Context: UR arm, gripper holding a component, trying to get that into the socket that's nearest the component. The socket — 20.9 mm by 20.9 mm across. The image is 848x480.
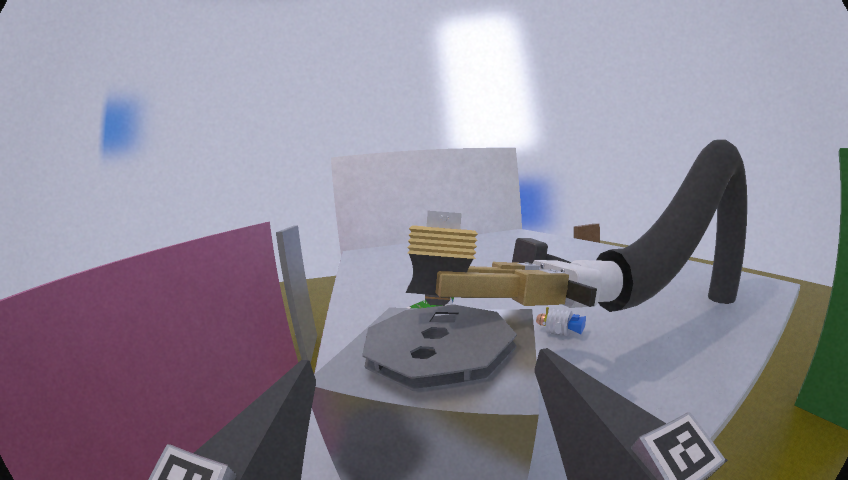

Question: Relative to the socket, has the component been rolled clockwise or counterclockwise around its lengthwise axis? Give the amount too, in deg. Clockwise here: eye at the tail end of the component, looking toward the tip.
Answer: 16° counterclockwise

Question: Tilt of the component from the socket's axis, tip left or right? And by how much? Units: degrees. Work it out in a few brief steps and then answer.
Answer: Tip at (436, 303)
50 mm back along its center line: (441, 242)
If it were straight, that would be at (431, 243)
The difference has a component of 10.5 px right
At about 1.26 px/mm, that's 10.5 / 1.26 = 8.3 mm
Its tail end leans asin(8.3 / 50) = 10° that way, so its tip points left
So: 10° left

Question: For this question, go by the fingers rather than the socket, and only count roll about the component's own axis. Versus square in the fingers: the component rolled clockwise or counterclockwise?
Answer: clockwise

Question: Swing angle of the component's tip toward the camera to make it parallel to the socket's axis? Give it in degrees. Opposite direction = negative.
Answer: -5

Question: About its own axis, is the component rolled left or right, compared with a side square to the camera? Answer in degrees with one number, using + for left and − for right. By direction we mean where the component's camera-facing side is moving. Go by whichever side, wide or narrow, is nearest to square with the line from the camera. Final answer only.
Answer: -2

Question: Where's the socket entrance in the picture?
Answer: (444, 317)

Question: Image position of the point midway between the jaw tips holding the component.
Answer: (432, 279)

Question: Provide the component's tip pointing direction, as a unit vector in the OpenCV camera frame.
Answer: [-0.08, 1.00, 0.04]

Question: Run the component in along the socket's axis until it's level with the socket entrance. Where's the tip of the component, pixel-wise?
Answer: (437, 316)
